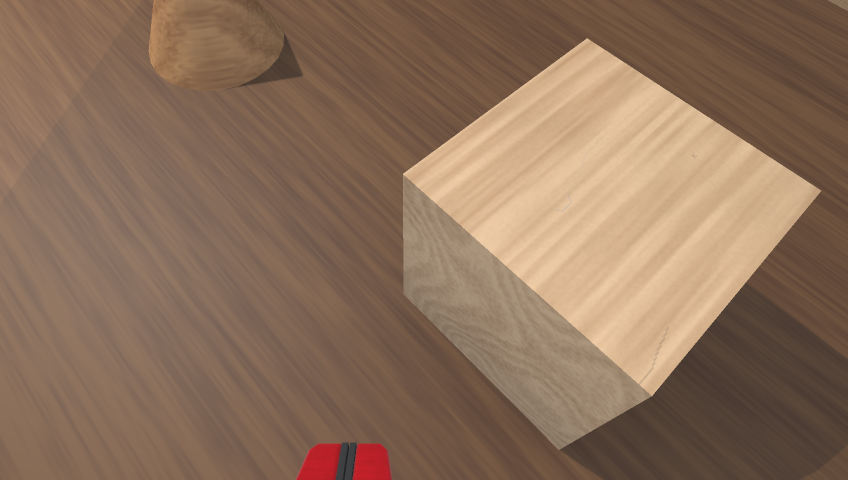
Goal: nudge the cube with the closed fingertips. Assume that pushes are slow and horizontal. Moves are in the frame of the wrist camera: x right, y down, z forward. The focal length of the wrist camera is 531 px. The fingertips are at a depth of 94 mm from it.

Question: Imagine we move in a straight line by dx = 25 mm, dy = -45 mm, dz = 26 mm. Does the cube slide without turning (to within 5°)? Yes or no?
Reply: No
